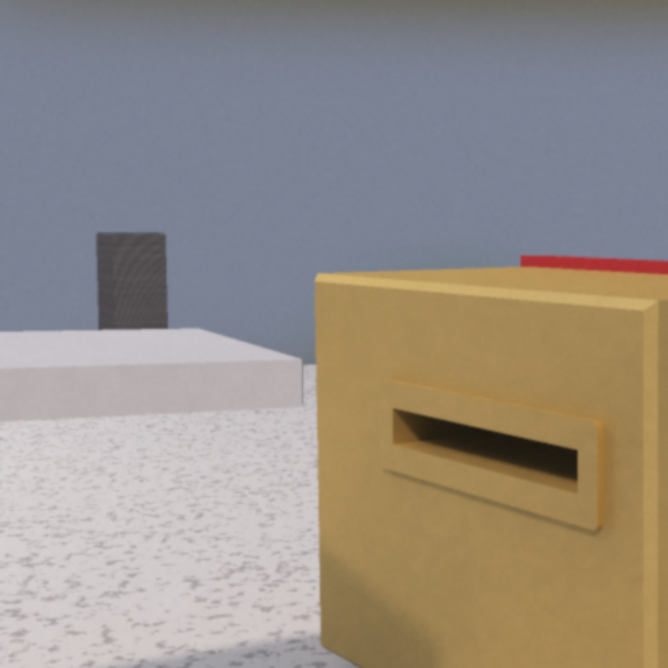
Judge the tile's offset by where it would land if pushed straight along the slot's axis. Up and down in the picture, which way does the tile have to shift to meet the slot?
Down
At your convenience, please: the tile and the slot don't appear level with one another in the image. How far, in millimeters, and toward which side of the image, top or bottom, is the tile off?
Toward the top, 17 mm
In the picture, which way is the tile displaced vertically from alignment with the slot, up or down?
Up
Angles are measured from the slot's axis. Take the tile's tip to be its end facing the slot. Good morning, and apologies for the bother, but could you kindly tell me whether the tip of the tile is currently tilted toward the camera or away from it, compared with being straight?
Toward
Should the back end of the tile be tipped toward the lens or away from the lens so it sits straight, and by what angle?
Toward the lens, 8°
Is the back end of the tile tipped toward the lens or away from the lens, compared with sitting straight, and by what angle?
Away from the lens, 8°
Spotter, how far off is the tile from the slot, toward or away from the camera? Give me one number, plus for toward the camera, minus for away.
+9 mm
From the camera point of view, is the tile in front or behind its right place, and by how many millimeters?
In front, 9 mm
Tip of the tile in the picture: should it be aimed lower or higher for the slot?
higher
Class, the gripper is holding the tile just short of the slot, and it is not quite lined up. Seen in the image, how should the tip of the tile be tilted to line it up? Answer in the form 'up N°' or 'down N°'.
up 3°
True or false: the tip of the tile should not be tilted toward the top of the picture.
False
